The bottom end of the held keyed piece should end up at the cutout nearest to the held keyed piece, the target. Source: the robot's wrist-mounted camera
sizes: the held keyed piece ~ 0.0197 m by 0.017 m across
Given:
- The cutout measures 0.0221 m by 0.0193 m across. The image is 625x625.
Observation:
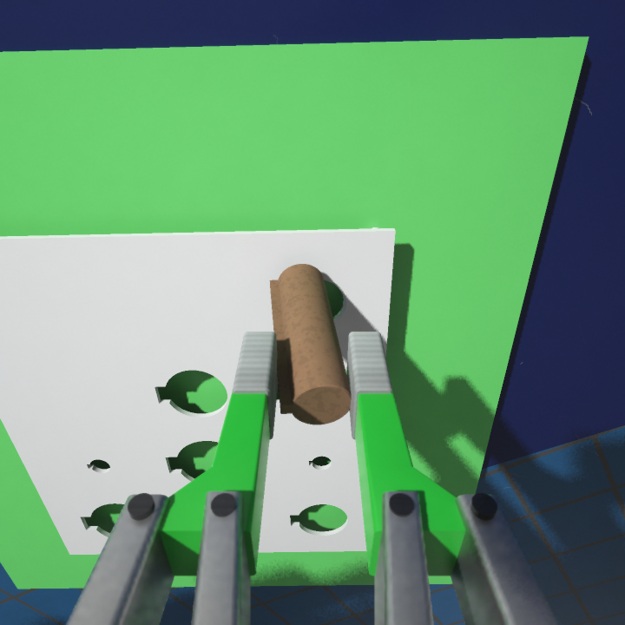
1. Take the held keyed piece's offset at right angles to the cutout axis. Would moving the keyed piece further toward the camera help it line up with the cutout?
No
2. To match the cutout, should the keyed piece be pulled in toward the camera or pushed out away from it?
Pushed out
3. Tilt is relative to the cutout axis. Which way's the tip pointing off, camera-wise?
Toward the camera.
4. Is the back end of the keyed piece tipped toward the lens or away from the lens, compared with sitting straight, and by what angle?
Away from the lens, 8°
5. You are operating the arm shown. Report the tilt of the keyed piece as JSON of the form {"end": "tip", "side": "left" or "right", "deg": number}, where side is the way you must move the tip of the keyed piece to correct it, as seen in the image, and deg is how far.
{"end": "tip", "side": "right", "deg": 7}
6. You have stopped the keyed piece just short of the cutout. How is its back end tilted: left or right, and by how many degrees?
Right, 7°
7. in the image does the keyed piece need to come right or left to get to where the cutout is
right
